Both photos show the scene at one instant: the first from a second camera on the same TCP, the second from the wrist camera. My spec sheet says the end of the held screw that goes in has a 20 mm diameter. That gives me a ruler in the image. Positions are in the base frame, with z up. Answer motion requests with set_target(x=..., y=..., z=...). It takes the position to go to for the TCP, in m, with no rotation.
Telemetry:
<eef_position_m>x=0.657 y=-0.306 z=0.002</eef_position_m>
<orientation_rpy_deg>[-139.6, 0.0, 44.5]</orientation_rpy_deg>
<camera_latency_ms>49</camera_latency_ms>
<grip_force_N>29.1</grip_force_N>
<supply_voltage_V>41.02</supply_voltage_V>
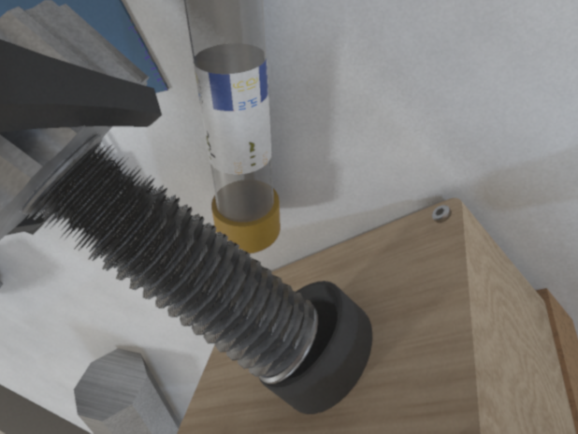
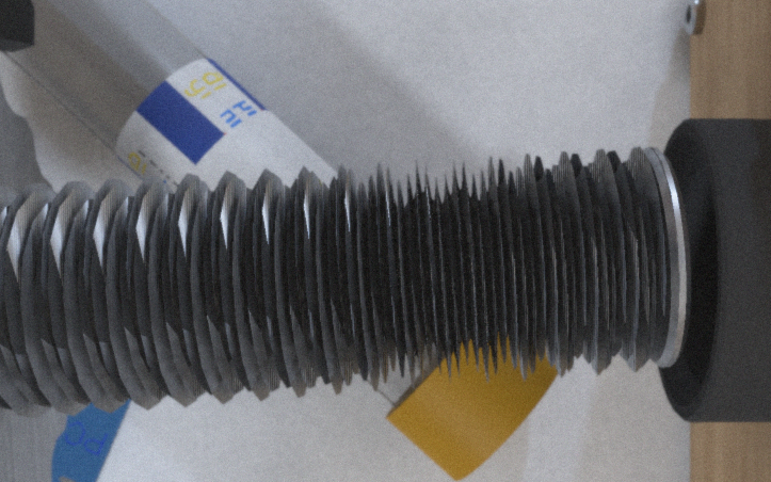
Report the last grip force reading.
29.1 N
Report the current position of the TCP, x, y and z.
x=0.657 y=-0.306 z=0.002
